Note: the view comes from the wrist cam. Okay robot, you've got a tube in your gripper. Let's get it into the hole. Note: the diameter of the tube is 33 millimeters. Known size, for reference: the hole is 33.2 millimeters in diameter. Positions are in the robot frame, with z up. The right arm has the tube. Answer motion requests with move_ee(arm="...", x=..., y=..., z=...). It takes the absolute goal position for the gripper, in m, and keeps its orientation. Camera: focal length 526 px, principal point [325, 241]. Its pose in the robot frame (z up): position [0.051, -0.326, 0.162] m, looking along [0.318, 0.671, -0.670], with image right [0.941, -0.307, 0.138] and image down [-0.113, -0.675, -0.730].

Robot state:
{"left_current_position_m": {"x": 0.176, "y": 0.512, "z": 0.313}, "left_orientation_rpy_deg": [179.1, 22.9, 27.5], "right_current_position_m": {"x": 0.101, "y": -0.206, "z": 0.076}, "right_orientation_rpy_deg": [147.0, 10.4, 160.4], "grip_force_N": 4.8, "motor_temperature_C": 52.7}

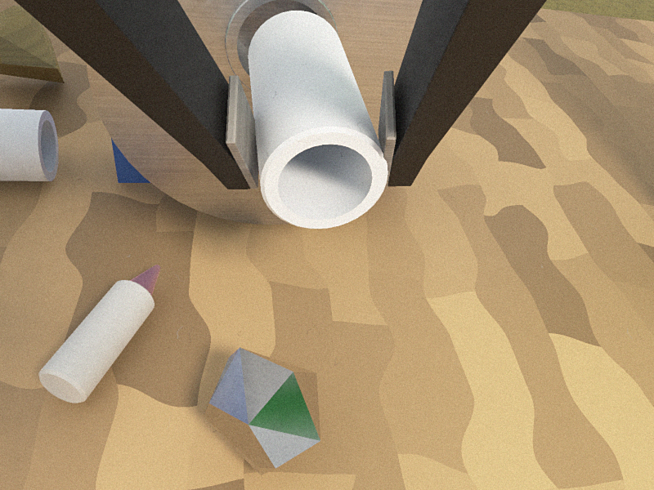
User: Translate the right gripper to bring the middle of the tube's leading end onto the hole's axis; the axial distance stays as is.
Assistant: move_ee(arm="right", x=0.098, y=-0.206, z=0.075)

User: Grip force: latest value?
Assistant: 4.8 N

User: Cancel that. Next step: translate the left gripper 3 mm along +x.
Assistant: move_ee(arm="left", x=0.179, y=0.512, z=0.313)
